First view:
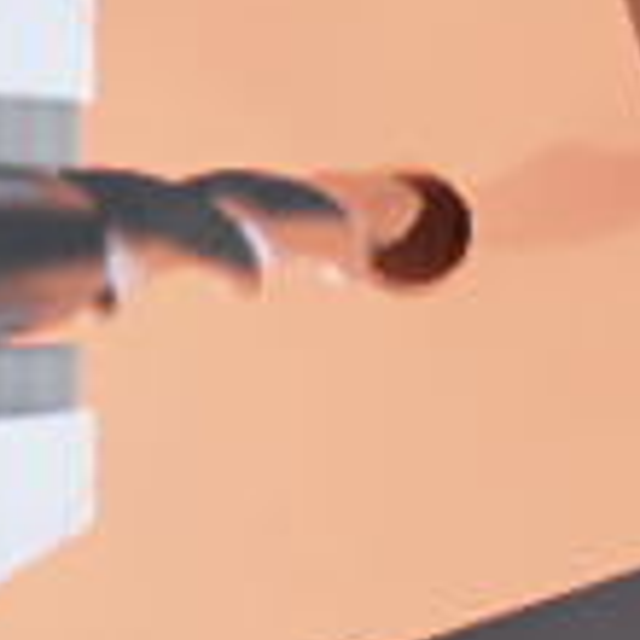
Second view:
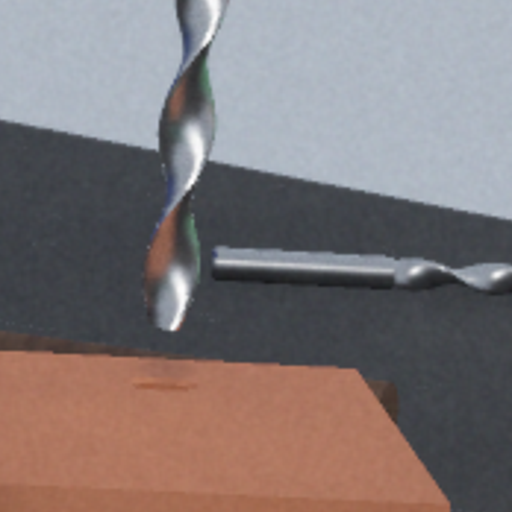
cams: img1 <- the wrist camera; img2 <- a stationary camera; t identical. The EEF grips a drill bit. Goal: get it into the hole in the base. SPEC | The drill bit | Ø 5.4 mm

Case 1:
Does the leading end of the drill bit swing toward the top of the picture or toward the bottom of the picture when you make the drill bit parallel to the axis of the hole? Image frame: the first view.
Down
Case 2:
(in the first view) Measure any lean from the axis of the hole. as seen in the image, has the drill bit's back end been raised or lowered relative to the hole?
it's been lowered.
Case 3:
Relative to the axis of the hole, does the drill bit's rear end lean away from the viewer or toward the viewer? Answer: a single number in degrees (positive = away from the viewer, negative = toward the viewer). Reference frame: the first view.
-3
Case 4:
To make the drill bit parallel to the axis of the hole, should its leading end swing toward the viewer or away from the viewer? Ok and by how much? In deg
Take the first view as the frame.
Toward, 3 degrees
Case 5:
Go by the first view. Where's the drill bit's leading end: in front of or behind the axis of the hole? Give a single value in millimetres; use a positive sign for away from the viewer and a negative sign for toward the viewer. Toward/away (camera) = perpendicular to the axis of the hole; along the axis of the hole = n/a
0.0
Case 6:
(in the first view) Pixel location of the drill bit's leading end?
(372, 225)
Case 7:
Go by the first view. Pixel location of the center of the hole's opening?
(410, 228)
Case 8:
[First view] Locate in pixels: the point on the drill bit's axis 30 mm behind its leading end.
(114, 244)
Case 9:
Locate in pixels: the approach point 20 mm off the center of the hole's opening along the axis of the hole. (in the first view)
(251, 222)
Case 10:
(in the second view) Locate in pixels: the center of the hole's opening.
(161, 383)
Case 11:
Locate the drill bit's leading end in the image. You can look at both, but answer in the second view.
(164, 326)
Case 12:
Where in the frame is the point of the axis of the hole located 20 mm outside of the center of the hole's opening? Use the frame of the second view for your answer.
(175, 173)
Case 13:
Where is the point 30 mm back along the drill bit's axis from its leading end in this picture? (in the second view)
(200, 9)
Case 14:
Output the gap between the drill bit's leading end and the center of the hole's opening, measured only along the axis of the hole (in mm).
5.5 mm
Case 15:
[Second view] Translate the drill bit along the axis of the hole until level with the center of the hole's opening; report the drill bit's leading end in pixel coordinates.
(160, 383)
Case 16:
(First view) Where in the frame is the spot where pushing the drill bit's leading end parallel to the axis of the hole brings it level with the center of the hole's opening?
(410, 227)
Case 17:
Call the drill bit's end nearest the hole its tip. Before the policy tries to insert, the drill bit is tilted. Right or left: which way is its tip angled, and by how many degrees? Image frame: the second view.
Left, 3 degrees
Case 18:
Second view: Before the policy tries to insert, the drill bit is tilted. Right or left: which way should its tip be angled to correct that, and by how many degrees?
Right, 3 degrees
